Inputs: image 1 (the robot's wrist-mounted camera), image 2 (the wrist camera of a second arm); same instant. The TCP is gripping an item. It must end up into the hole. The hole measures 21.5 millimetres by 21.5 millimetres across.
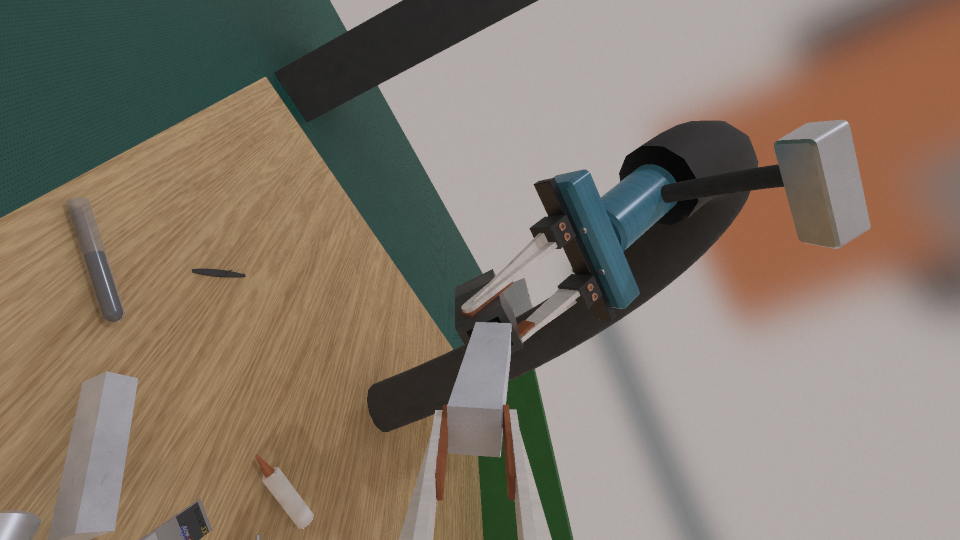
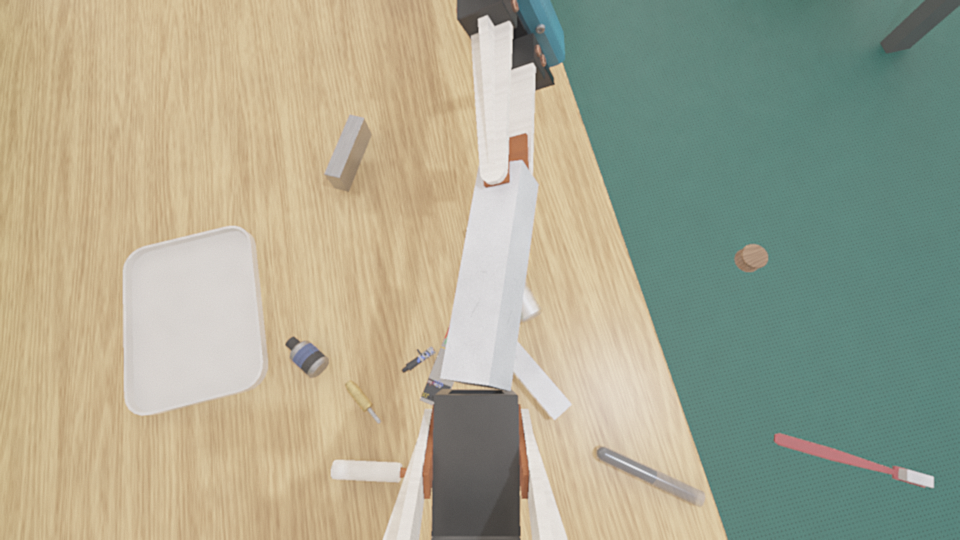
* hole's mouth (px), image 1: (490, 338)
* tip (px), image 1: (493, 339)
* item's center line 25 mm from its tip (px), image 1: (489, 356)
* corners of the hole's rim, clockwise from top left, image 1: (466, 331), (498, 316), (513, 344), (482, 359)
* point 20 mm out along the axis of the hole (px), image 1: (492, 354)
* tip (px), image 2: (476, 384)
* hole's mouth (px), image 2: (476, 391)
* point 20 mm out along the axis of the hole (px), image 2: (476, 341)
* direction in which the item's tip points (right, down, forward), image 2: [-0.16, 0.94, -0.29]
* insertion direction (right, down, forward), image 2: [0.00, 0.98, -0.20]
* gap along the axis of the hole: 2.8 mm
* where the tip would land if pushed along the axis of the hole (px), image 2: (476, 392)
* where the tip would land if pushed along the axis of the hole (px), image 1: (493, 337)

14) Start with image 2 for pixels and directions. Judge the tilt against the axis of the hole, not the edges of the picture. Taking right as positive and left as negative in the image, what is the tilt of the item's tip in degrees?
-9°

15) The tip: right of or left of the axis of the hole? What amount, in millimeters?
0.1 mm left

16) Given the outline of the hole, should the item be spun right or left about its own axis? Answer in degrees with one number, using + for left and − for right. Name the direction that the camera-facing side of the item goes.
-27

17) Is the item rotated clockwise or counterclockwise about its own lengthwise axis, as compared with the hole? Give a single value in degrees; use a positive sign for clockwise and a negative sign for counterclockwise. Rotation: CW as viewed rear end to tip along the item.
27

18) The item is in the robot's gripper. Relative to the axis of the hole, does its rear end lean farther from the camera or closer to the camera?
farther

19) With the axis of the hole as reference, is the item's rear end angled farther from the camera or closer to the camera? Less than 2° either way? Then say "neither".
farther

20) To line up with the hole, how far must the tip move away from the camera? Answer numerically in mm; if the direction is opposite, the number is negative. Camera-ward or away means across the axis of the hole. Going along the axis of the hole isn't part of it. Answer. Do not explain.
1.9

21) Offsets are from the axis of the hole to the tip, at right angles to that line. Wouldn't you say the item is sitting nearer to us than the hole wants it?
Yes

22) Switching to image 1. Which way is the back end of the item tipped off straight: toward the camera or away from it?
The back end is tipped toward the camera.

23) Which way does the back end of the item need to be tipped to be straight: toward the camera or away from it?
The back end needs to be tipped away from the camera.
